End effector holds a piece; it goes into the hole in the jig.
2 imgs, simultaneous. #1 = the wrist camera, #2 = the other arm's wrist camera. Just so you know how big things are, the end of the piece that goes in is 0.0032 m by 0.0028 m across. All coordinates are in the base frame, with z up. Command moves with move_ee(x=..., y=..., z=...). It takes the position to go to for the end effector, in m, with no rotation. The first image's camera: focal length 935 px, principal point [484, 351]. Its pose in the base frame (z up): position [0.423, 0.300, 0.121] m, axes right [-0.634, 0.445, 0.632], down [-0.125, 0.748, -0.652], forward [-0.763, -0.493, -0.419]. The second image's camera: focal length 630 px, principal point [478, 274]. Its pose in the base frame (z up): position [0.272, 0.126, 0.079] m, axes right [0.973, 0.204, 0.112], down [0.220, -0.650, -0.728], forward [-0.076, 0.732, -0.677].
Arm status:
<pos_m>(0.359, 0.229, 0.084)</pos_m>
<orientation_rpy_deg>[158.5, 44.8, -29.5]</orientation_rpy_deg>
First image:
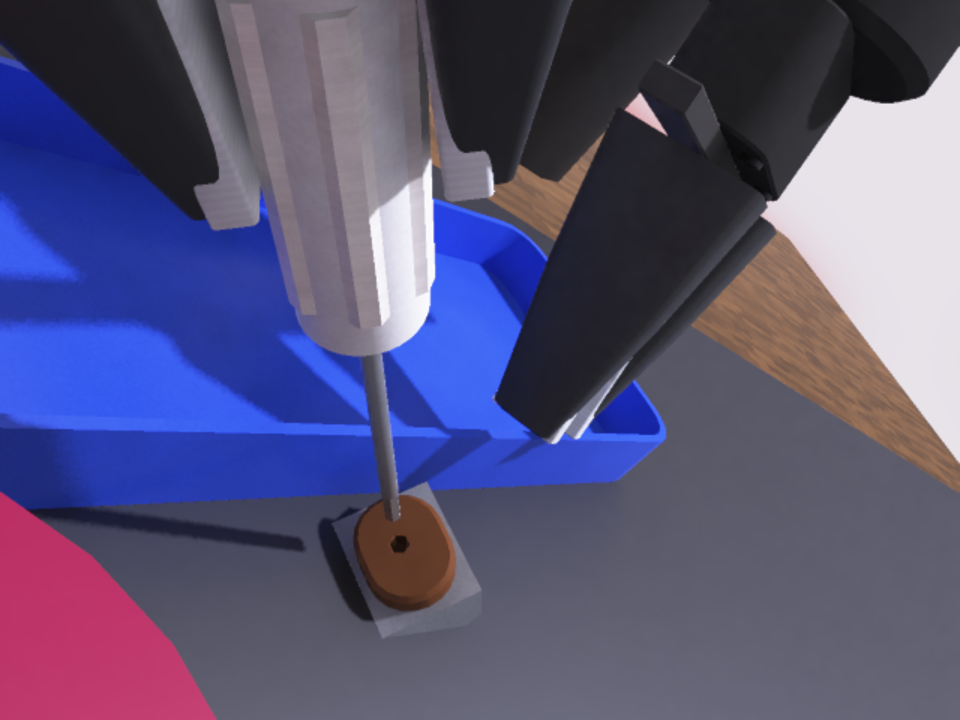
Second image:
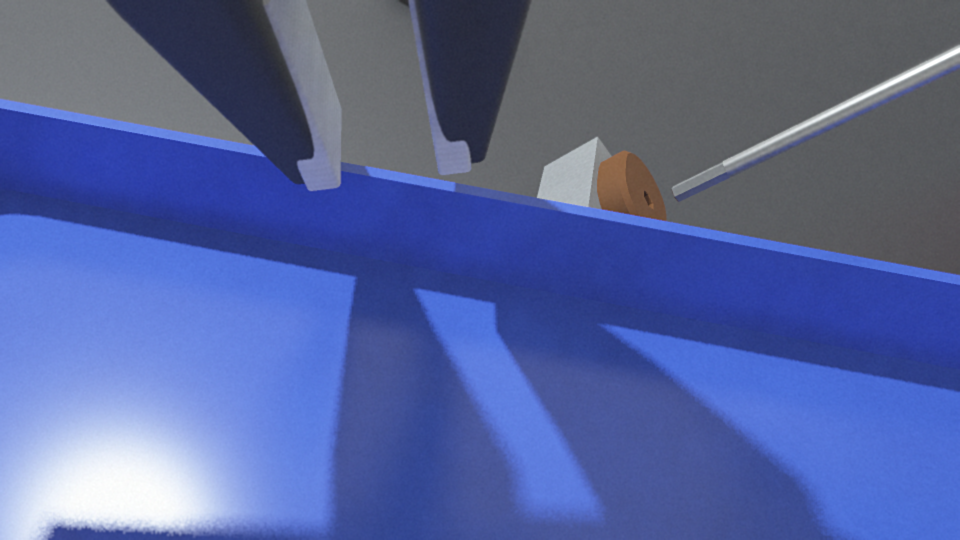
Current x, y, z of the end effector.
(0.359, 0.229, 0.084)
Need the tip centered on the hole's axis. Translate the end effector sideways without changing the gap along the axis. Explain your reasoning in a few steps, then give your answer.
Now at (0.359, 0.229, 0.084)
Move by (0.000, 0.004, 0.000)
x: 0.359 + 0.000 = 0.359
y: 0.229 + 0.004 = 0.233
z: 0.084 + 0.000 = 0.084
Final answer: move_ee(x=0.359, y=0.233, z=0.084)
